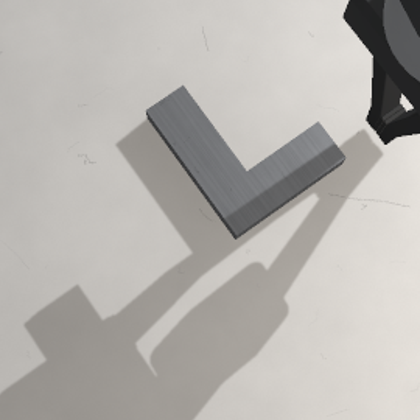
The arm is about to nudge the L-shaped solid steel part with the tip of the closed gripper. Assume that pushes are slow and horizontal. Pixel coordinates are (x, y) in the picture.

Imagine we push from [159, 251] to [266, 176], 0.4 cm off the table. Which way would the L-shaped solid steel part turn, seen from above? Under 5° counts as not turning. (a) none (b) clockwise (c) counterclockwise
c
